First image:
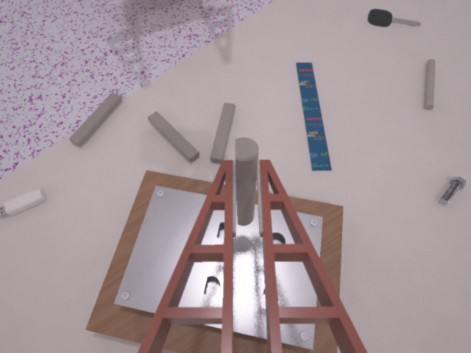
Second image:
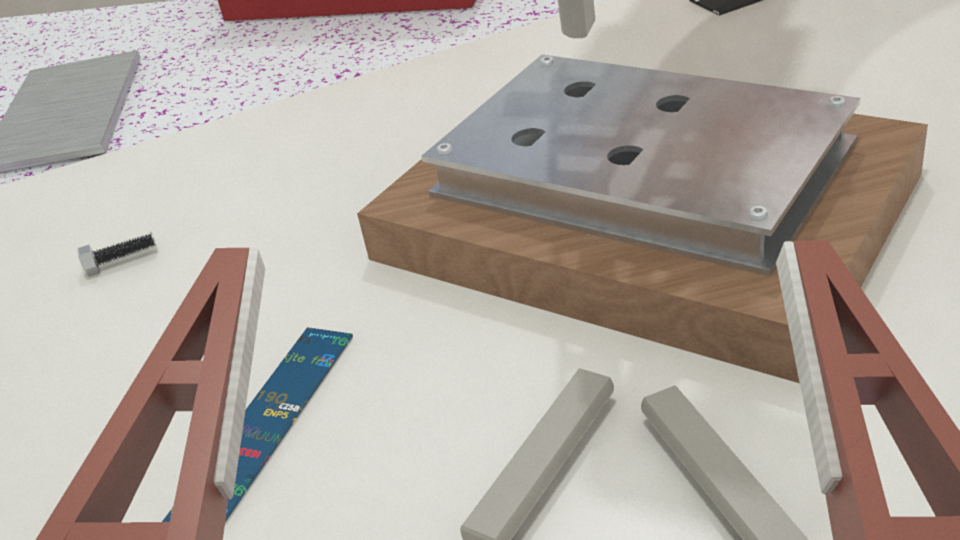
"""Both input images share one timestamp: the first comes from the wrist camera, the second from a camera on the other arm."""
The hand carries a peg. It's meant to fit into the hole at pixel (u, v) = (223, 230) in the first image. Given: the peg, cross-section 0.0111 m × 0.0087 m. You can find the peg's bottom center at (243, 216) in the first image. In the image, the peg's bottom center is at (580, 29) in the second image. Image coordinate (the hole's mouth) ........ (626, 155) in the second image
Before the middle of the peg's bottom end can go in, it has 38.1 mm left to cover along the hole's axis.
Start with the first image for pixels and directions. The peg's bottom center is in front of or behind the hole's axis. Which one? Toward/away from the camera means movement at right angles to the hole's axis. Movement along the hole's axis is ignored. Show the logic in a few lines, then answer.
The first image: bottom at (243, 216), hole at (223, 230)
The second image: bottom at (580, 29), hole at (626, 155)
Let g be the gap along the axis, d the offset away from the first image's camera, and s the offset to the right in the first image
s ≈ 11.8 mm
In the first image it looks 5.6 mm out along the axis: 0.29 g + 0.95 d - 0.1 s = 5.6
In the second image it looks 36.5 mm out along the axis: 0.86 g - 0.49 d + 0.13 s = 36.5
Solving: g = 38.1 mm, d = -4.5 mm
Answer: In front
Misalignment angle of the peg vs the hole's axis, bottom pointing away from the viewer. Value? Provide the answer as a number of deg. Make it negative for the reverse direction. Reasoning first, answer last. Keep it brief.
If it were straight, the peg would be seen about 19° from end-on
It's seen about 25° from end-on
Its back end leans 25 - 19 = 6° away from the viewer, so its bottom points toward the viewer
Answer: -6
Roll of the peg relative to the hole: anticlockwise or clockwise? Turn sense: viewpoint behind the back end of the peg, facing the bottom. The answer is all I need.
Anticlockwise
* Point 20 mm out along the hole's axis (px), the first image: (222, 220)
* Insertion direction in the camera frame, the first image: [0.01, 0.47, 0.88]
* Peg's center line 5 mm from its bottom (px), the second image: (579, 14)
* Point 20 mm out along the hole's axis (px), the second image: (622, 95)
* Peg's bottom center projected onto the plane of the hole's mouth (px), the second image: (591, 146)
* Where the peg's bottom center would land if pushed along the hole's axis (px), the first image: (242, 236)
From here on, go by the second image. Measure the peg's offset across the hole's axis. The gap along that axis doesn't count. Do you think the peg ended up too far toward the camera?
No
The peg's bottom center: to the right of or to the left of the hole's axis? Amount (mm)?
10.2 mm left
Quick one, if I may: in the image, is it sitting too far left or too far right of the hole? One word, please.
left
